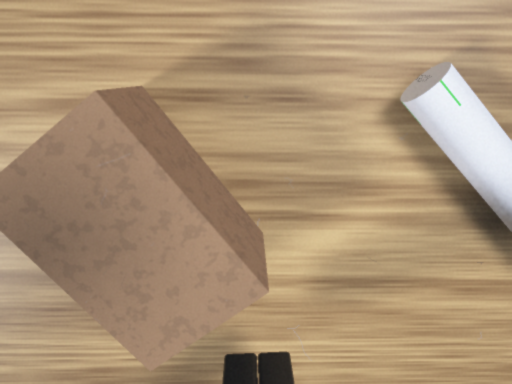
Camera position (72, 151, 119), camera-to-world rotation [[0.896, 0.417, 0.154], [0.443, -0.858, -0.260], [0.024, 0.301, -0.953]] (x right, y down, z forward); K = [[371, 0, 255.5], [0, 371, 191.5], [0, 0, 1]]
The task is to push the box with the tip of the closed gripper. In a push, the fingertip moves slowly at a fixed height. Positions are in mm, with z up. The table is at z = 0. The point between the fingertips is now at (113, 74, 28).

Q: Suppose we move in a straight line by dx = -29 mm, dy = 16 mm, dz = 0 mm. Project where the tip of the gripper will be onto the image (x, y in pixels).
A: (192, 299)

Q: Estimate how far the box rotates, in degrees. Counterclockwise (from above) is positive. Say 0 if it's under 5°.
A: 0

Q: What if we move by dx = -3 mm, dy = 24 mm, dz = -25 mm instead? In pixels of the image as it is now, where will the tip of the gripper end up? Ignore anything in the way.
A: (277, 267)

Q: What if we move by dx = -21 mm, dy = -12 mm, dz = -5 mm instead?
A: (181, 370)

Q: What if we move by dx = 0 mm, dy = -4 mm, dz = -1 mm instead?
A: (252, 382)
